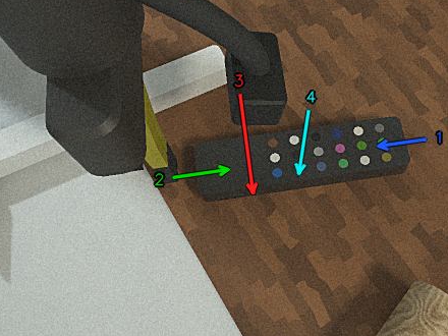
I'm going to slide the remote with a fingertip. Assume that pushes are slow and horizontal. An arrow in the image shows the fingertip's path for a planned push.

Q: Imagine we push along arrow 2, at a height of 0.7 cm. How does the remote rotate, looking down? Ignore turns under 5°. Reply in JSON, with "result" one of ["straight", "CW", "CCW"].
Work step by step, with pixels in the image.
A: The push goes from (173, 177) to (228, 169).
In the image, it goes mostly right.
The center of mass is at (302, 158).
The push's line passes through the center of mass.
Pushing right, through the center of mass, slides it with almost no turn.
Answer: {"result": "straight"}
